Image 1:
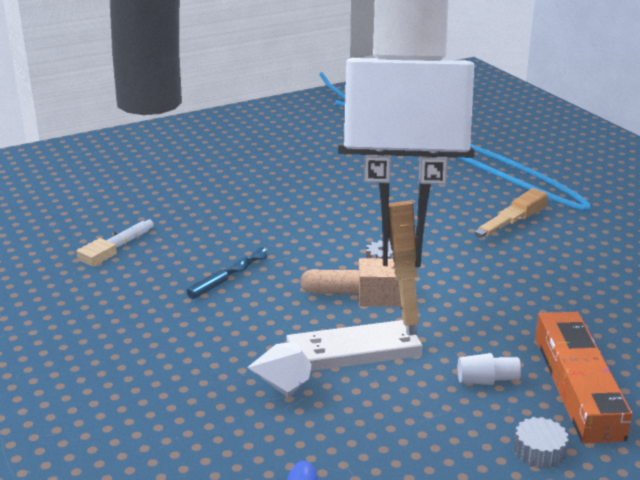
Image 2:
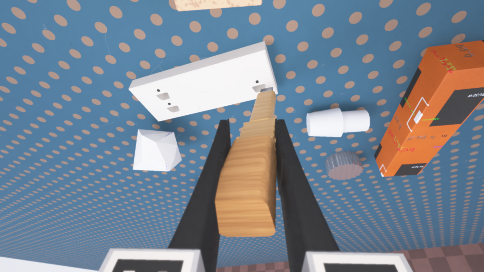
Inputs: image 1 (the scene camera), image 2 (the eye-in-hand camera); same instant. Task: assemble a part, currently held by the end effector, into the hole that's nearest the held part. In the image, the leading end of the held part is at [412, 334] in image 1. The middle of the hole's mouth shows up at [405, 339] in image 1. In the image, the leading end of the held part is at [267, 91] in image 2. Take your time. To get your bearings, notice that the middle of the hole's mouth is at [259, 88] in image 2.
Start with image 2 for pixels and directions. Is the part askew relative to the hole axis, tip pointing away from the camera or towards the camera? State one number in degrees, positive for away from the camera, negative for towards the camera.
19
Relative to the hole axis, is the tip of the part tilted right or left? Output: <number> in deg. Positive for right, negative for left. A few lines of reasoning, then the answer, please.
Tip at [267, 91]
50 mm back along its center line: [257, 138]
If it were straight, that would be at [272, 164]
The difference has a component of 13.3 px left
At about 2.31 px/mm, that's 13.3 / 2.31 = 5.8 mm
Its tail end leans asin(5.8 / 50) = 7° that way, so its tip points right
Final answer: 7
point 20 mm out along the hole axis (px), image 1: [406, 315]
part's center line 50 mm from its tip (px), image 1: [404, 262]
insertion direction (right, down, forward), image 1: [0.00, 0.87, 0.49]
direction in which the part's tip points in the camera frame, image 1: [0.12, 0.98, 0.17]
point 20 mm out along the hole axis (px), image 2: [260, 112]
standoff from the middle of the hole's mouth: 3.7 mm
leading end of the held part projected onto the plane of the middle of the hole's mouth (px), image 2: [267, 87]
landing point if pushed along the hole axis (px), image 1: [412, 338]
